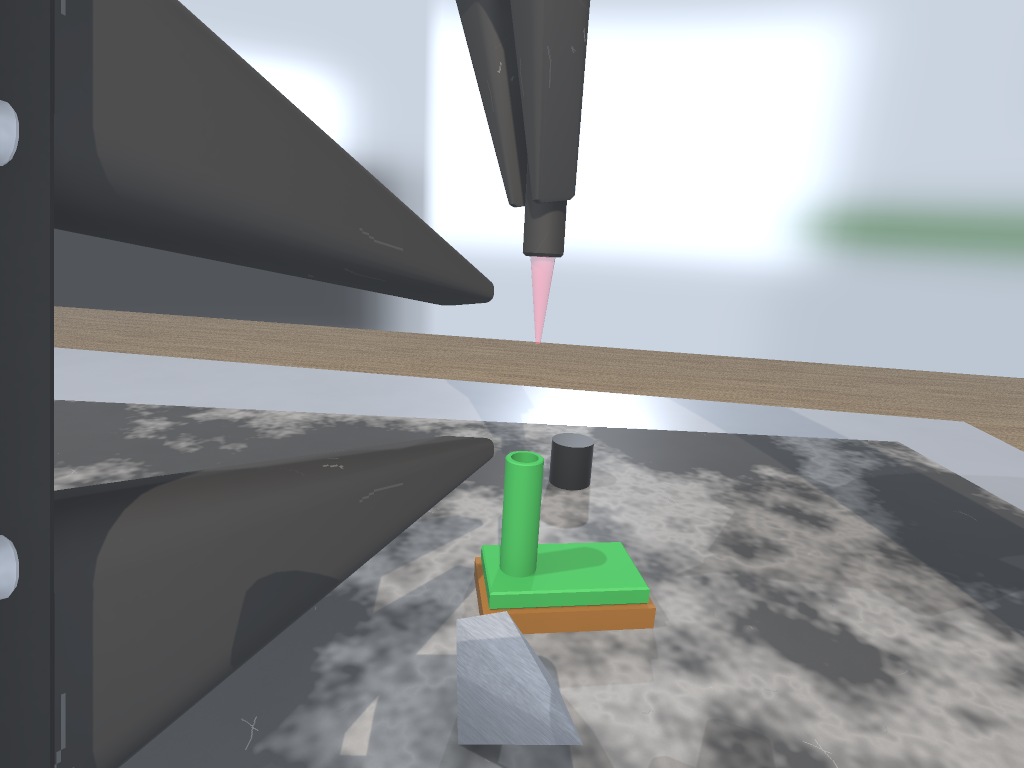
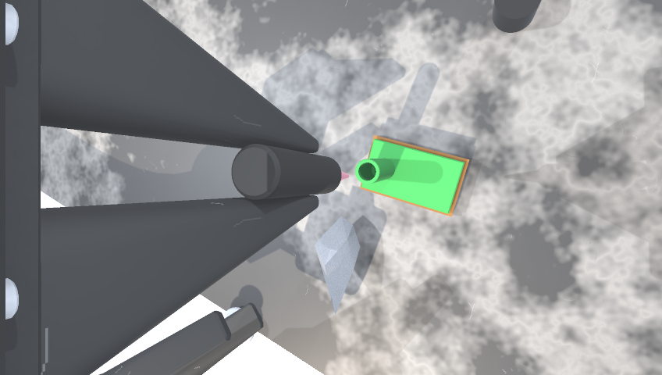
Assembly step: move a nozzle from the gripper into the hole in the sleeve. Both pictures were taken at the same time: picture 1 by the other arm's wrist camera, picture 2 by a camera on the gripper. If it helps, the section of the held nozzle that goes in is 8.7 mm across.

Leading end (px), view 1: [538, 343]
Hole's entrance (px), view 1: [524, 457]
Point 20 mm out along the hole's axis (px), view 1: [528, 406]
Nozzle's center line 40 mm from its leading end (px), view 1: [544, 227]
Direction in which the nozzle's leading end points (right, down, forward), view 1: [-0.05, 0.98, 0.19]
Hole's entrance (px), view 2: [367, 171]
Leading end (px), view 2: [347, 176]
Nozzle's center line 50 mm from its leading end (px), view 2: [304, 174]
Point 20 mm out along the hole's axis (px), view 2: [357, 173]
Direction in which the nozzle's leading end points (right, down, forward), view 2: [0.33, 0.00, 0.94]
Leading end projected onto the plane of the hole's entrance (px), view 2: [370, 172]
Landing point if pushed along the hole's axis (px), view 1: [530, 457]

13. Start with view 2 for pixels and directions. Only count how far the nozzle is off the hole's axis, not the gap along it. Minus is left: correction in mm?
-2.1 mm

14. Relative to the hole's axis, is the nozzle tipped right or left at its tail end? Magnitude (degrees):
Right, 1°

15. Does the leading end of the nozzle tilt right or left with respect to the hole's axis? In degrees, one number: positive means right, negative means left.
-1

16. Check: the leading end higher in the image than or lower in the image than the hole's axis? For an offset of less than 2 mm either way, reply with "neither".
neither

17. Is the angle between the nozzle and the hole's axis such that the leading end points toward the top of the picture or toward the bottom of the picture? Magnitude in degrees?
Down, 4°
